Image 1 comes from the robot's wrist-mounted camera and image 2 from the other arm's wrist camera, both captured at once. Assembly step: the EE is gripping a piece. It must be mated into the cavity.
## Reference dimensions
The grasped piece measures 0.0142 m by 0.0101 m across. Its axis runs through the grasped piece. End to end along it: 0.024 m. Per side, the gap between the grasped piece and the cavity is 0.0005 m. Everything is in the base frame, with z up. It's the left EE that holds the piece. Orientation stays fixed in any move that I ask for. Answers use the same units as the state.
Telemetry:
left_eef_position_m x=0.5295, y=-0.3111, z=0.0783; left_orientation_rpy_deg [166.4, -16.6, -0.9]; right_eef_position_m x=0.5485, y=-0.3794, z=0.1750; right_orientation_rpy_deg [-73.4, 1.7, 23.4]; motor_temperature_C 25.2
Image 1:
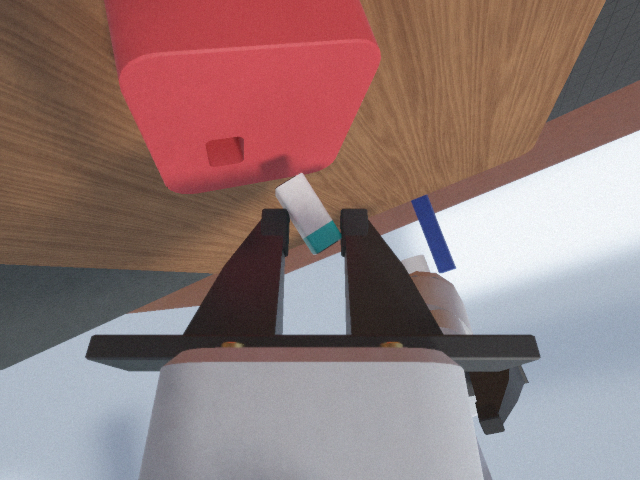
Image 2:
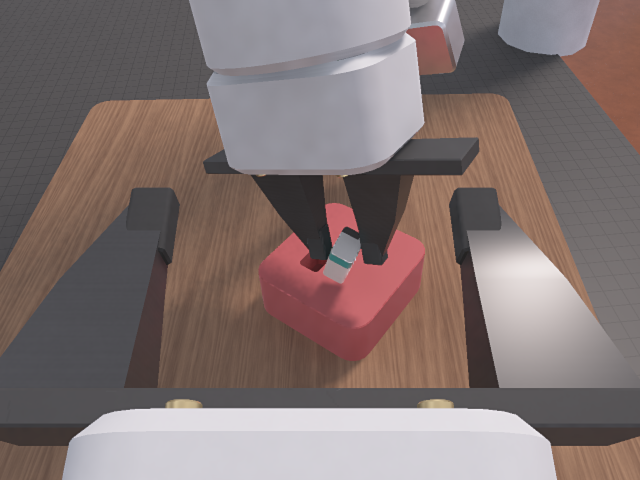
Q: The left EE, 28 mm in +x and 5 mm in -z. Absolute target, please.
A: x=0.5575, y=-0.3111, z=0.0733

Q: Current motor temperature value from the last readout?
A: 25.2 C

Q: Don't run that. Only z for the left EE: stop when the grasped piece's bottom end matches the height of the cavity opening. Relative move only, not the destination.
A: x=0.0000, y=0.0000, z=-0.0111
